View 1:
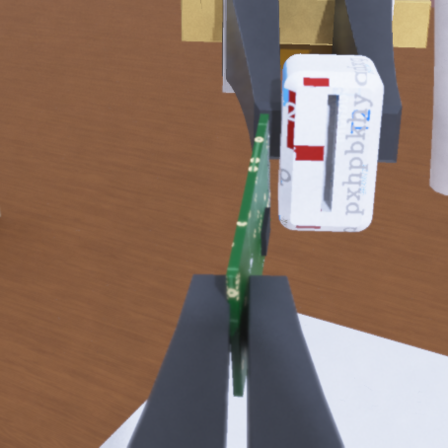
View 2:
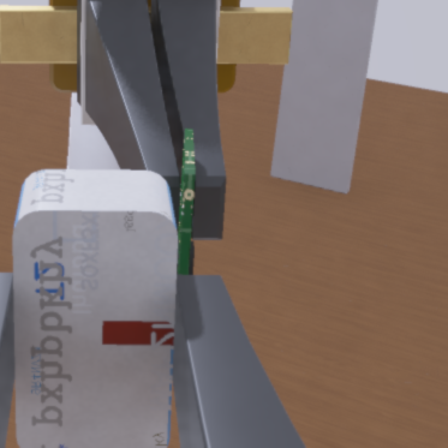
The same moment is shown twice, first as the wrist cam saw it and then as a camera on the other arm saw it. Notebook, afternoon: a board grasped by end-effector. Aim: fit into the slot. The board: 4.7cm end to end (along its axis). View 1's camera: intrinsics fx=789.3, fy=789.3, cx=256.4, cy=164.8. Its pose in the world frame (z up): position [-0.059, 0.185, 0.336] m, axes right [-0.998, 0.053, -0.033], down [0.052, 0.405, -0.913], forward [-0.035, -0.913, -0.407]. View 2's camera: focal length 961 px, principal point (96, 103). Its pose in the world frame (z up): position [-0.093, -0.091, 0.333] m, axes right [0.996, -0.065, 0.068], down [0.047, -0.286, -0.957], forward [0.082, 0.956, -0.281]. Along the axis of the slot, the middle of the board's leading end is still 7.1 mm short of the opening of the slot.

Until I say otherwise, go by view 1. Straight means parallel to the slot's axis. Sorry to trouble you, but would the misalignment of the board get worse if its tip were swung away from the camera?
No
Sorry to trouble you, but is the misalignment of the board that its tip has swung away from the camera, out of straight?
No
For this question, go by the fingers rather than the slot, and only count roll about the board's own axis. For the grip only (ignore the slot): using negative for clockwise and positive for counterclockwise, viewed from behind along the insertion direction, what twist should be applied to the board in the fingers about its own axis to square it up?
-3°
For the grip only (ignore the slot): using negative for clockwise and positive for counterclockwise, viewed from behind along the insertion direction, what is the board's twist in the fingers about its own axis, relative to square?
3°
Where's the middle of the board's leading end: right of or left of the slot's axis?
left
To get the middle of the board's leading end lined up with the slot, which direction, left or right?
right
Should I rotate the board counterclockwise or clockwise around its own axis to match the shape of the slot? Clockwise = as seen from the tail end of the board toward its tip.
clockwise
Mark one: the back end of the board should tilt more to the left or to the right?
right
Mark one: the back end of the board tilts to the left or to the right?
left
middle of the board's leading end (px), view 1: (265, 168)
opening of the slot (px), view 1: (329, 154)
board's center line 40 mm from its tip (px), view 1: (240, 307)
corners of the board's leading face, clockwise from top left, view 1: (260, 113), (268, 113), (270, 219), (263, 219)
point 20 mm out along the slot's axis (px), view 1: (337, 195)
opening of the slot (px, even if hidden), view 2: (96, 275)
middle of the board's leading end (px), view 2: (184, 257)
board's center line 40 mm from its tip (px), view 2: (184, 200)
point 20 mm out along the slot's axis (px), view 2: (96, 217)
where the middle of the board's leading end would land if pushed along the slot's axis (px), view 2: (188, 279)
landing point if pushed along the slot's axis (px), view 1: (266, 155)
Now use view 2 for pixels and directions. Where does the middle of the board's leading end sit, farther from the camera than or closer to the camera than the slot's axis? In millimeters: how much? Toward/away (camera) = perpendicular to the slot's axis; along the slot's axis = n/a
farther, 2.0 mm
